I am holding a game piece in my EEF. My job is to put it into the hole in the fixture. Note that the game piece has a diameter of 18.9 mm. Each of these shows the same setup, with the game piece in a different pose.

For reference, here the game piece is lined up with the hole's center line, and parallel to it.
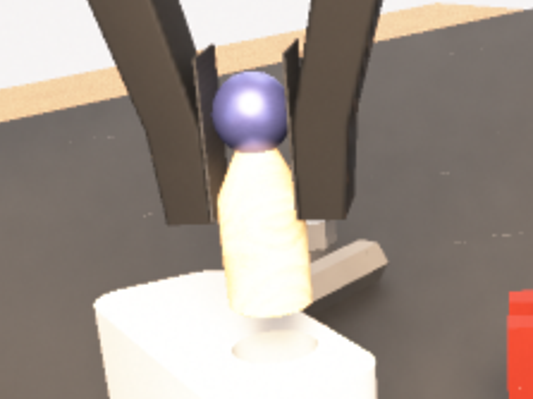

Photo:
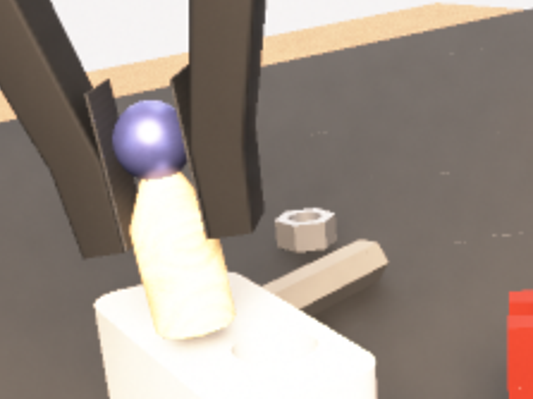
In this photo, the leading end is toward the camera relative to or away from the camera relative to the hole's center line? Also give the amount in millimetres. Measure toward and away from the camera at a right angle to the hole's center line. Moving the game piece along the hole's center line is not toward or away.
Away, 4.9 mm

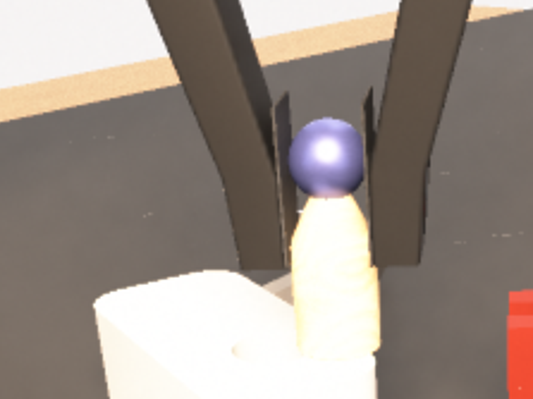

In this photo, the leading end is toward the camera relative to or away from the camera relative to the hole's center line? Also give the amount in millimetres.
Toward, 3.5 mm

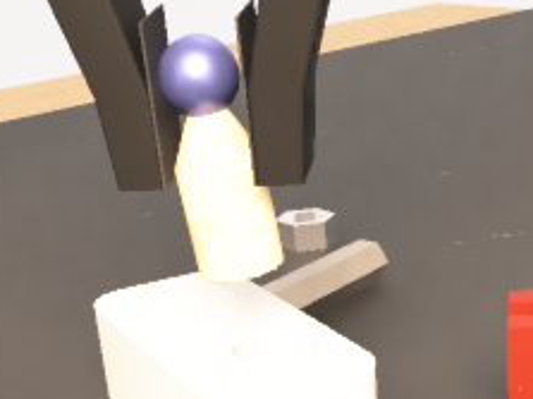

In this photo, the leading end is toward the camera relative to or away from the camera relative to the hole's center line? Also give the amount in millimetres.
Away, 1.5 mm

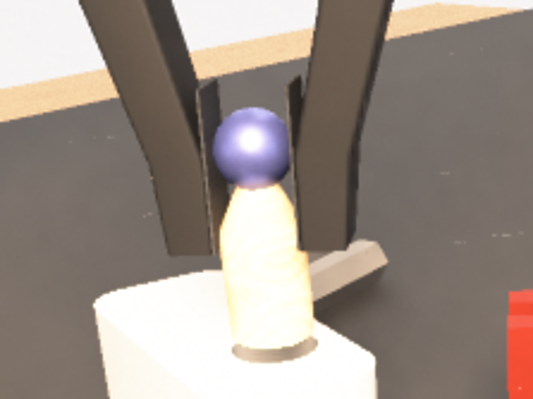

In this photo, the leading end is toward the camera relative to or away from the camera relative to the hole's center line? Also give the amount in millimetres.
Toward, 0.6 mm

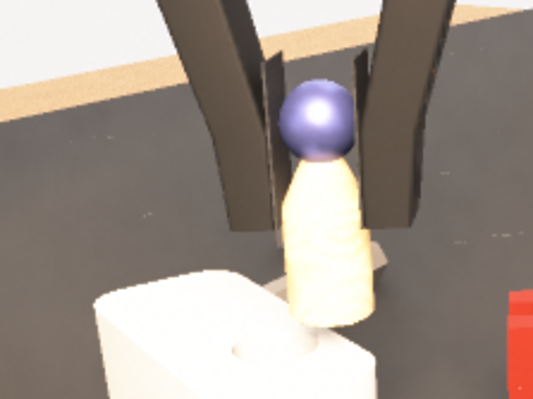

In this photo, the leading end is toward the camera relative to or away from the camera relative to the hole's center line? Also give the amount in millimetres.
Toward, 2.8 mm

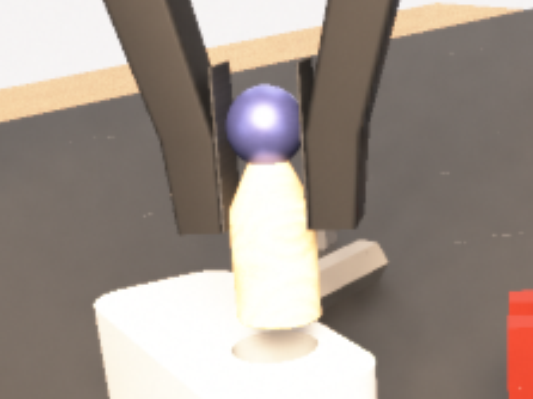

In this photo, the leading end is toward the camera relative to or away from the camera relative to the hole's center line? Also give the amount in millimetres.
Toward, 1.1 mm

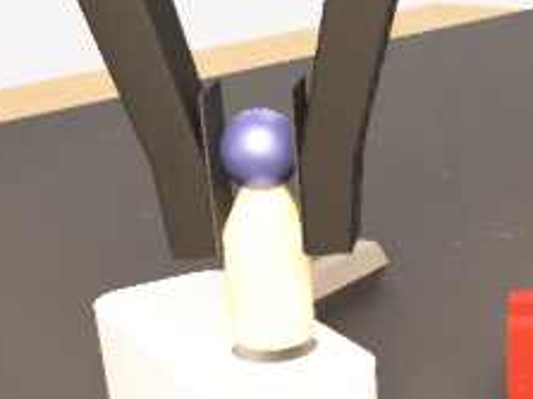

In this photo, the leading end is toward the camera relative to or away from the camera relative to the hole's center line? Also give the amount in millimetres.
Toward, 0.4 mm
